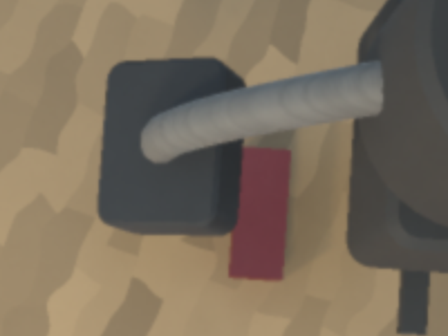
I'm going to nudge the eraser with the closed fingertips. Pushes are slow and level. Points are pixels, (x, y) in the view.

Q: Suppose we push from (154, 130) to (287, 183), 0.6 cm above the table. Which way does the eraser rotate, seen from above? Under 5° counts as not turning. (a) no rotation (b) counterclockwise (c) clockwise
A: c
